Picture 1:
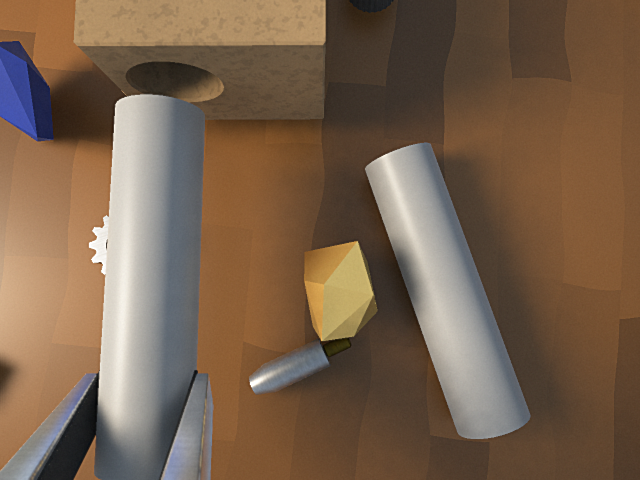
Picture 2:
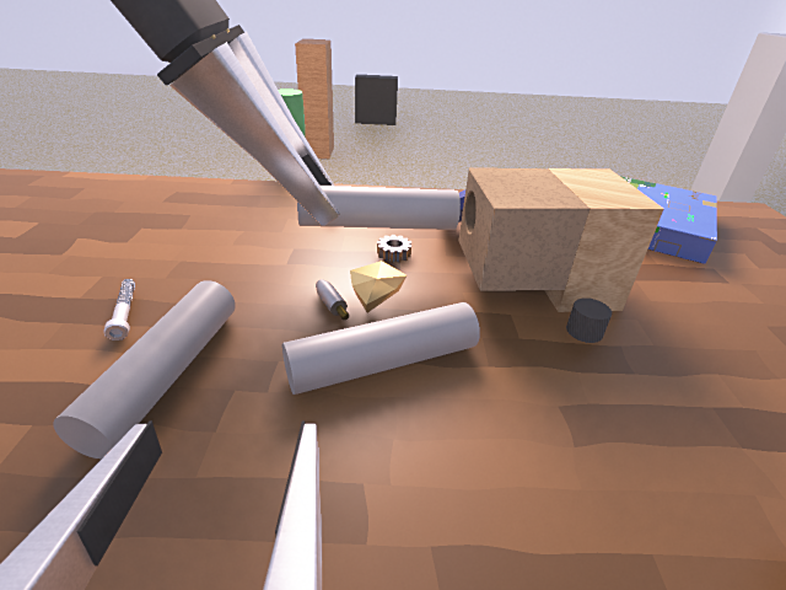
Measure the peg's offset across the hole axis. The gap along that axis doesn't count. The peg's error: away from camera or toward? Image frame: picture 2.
Away from the camera.
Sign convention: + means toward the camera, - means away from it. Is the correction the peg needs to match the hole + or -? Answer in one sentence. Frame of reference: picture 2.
The correction is +.
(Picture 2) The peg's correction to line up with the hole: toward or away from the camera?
Toward
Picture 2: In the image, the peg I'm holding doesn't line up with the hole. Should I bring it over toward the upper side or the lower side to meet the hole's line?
lower
